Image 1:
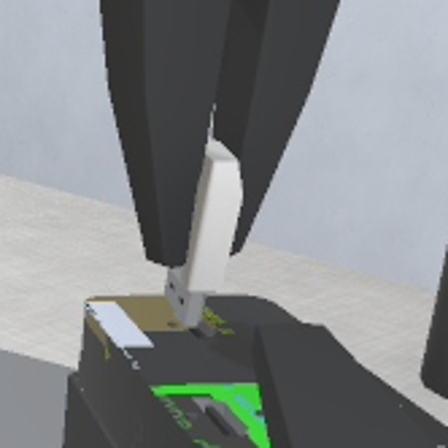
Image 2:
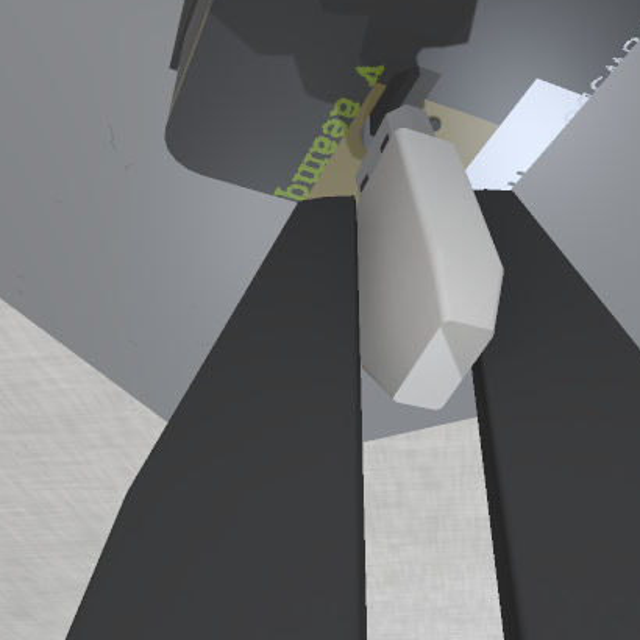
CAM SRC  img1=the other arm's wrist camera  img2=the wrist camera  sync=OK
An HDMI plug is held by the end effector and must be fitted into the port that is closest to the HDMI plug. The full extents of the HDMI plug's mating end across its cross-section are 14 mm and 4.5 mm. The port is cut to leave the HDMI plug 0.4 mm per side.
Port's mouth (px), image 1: (195, 325)
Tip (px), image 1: (183, 310)
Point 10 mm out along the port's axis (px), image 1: (201, 280)
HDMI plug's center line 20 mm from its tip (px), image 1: (200, 227)
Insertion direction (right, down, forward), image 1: [-0.06, 0.94, 0.35]
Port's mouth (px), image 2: (394, 110)
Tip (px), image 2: (385, 149)
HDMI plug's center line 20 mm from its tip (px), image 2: (412, 250)
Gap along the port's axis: 1.6 mm
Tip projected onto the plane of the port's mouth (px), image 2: (385, 140)
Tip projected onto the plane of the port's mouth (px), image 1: (182, 317)
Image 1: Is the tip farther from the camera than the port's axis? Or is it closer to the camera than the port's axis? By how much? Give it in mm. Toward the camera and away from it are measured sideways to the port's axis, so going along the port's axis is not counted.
4.2 mm farther
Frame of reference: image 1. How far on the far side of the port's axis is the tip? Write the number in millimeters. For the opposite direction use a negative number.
4.2
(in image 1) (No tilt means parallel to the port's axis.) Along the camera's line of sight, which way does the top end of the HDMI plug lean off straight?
Toward the camera
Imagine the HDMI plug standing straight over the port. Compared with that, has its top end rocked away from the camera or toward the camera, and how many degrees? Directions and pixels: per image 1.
Toward the camera, 11.4 degrees.
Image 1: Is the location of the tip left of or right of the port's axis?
Left
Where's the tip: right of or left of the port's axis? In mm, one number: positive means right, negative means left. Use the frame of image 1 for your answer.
-3.1
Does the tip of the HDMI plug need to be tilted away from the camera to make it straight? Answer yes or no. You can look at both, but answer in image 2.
no
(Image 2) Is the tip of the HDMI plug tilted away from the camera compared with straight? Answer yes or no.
yes
